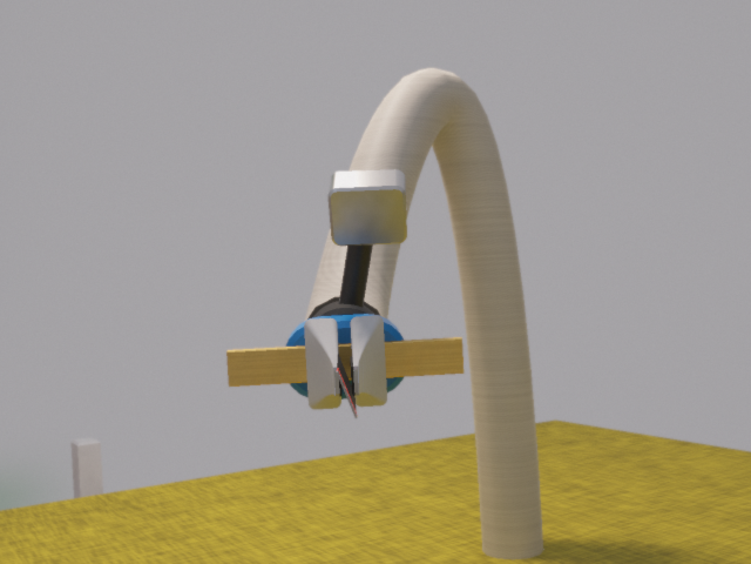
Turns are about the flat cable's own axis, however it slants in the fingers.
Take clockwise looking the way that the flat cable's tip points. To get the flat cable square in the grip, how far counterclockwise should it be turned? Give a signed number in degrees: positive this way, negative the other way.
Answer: 19
